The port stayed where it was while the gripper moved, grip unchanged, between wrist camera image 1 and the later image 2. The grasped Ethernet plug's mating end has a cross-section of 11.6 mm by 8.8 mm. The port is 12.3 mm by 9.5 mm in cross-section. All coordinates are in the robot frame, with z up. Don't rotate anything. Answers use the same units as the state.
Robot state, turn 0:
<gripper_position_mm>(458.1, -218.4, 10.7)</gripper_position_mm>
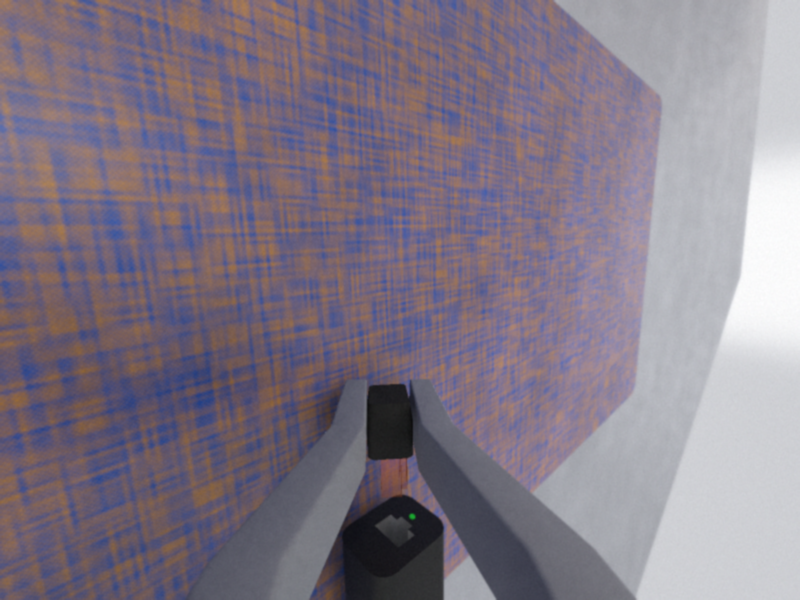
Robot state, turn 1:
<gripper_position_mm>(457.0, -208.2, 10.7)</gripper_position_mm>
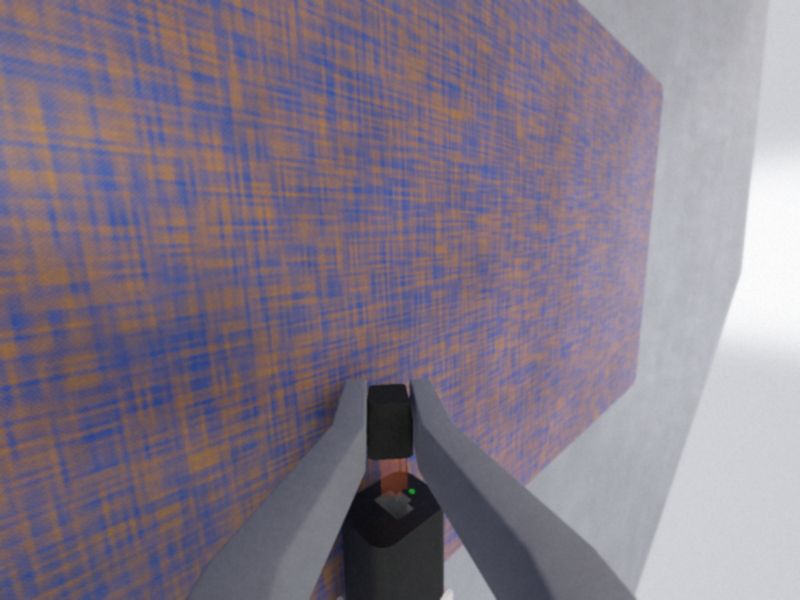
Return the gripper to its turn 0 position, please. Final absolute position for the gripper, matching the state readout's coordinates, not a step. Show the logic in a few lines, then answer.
Now at (457.0, -208.2, 10.7)
Move by (1.1, -10.2, 0.0)
x: 457.0 + 1.1 = 458.1
y: -208.2 - 10.2 = -218.4
z: 10.7 + 0.0 = 10.7
Answer: (458.1, -218.4, 10.7)
